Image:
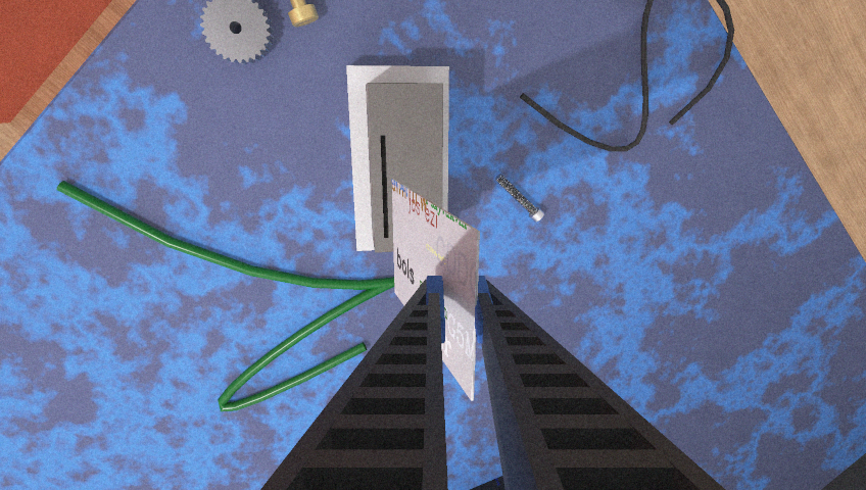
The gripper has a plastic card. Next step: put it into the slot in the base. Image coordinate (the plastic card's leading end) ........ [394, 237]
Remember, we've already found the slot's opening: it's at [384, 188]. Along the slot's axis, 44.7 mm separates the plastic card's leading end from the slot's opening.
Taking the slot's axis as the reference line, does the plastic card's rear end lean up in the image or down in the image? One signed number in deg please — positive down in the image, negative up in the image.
0
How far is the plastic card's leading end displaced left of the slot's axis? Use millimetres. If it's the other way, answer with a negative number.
-0.8
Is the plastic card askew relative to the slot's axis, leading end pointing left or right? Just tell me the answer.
Left
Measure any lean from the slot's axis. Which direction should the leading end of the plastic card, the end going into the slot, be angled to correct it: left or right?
right
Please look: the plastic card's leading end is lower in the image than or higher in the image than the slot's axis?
Lower
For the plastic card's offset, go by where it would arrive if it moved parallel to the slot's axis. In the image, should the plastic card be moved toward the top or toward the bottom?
Top
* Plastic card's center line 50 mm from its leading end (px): [432, 277]
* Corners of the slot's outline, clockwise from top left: [380, 135], [385, 135], [388, 237], [384, 238]
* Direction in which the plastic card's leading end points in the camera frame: [-0.35, -0.30, 0.89]
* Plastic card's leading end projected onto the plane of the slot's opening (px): [387, 214]
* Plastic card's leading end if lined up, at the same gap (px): [391, 206]
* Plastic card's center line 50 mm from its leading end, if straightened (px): [406, 278]
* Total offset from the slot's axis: 14.3 mm
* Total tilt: 11°
